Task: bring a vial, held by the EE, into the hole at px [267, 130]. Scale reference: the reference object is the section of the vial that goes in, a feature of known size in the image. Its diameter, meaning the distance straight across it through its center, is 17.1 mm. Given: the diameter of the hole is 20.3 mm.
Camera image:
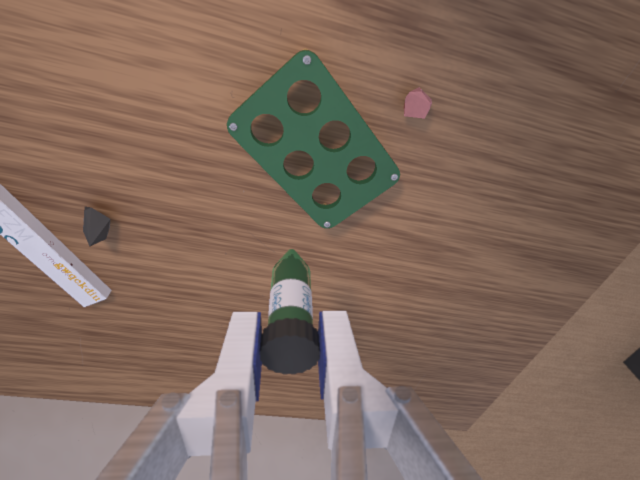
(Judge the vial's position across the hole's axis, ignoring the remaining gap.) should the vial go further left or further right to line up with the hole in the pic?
further left
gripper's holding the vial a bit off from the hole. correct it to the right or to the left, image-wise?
to the left
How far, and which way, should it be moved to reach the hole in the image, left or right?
17.7 mm left
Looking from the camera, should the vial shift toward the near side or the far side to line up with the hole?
Near side
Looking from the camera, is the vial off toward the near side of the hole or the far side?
Far side
